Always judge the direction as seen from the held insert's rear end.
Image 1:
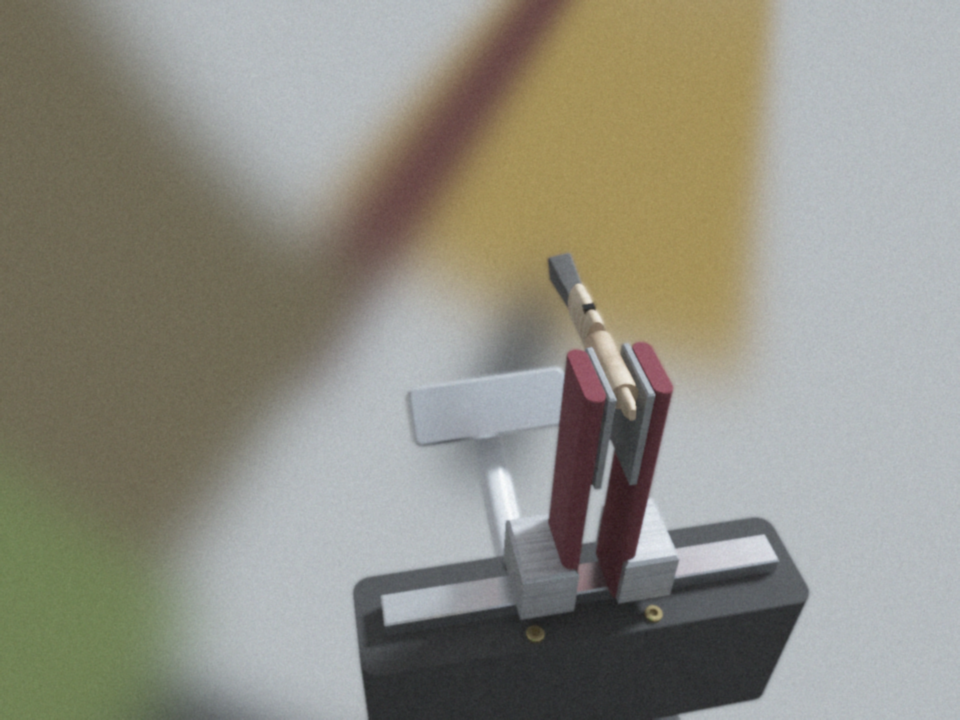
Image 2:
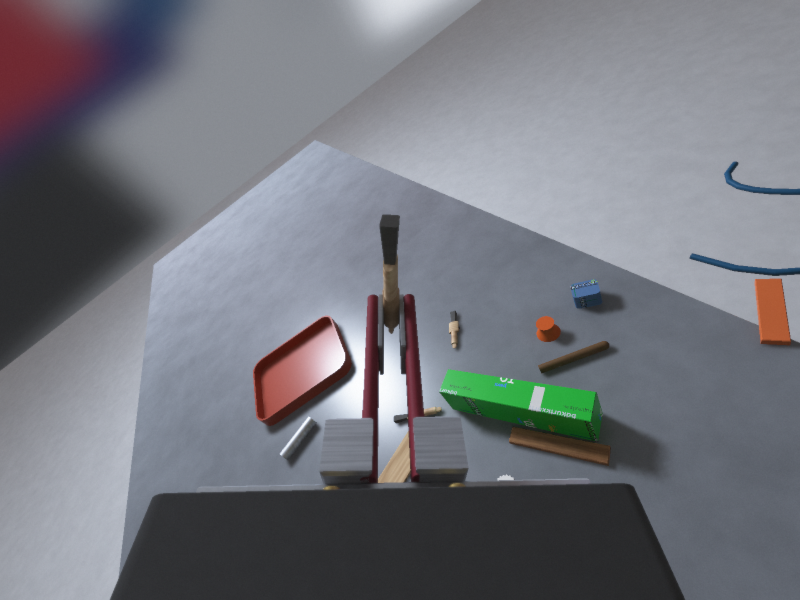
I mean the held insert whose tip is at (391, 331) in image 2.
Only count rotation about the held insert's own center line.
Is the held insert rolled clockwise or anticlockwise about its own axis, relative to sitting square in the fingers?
Clockwise
